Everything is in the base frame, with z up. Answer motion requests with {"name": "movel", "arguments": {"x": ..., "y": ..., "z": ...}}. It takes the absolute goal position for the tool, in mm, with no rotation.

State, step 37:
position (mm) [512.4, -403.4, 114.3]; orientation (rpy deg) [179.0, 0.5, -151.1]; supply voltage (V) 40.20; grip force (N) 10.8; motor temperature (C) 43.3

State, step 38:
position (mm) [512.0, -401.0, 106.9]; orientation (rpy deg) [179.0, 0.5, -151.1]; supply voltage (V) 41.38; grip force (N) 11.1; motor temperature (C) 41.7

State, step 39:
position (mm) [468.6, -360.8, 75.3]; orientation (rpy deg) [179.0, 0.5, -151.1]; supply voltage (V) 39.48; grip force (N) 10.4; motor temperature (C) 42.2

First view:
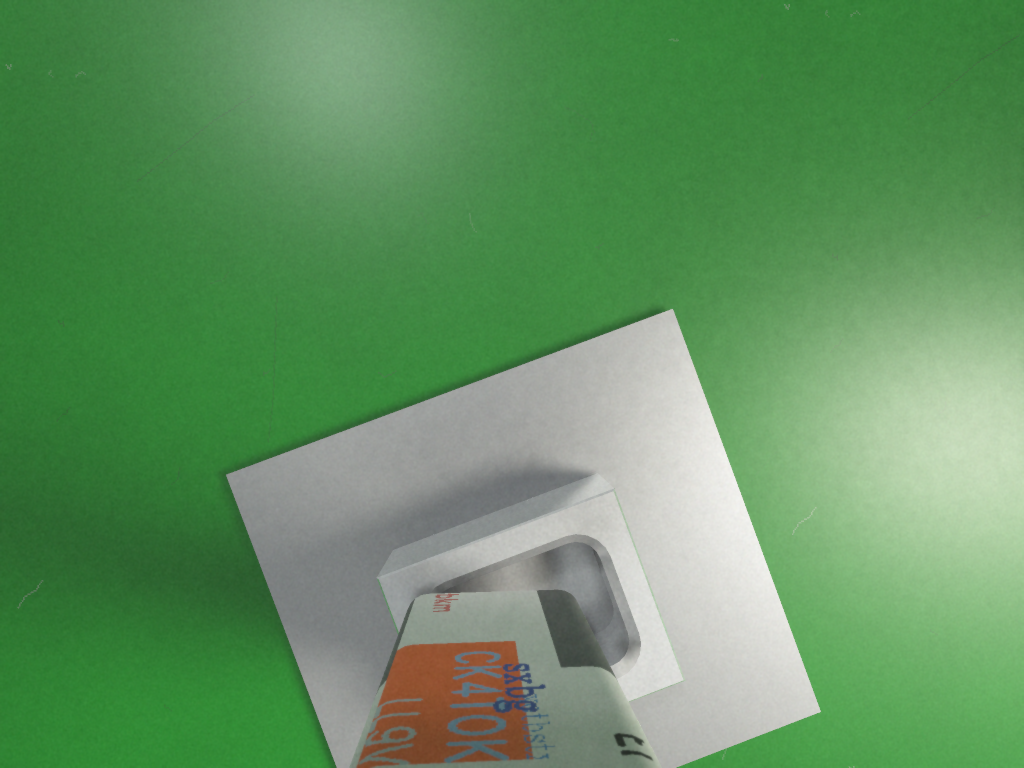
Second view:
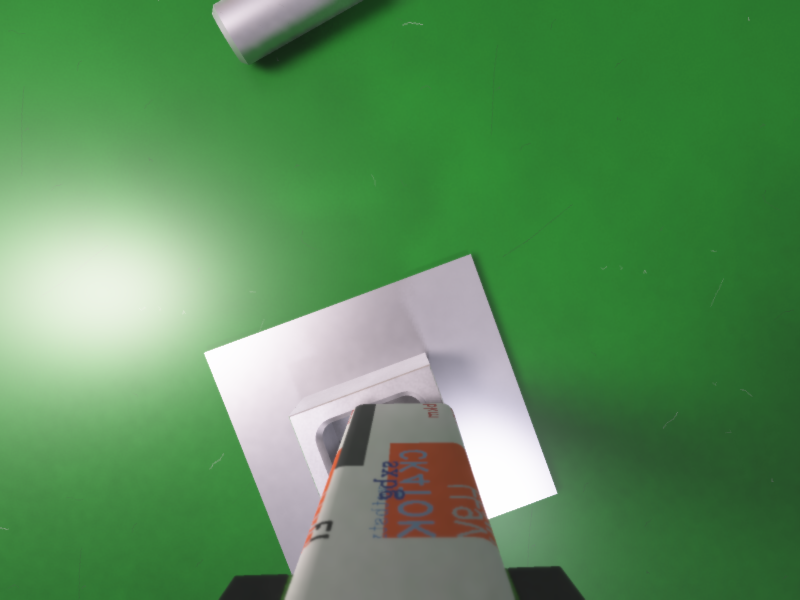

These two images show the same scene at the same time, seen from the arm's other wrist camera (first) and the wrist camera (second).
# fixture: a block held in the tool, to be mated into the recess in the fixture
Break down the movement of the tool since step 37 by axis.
[-43.8, 42.6, -39.0]

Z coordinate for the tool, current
75.3 mm
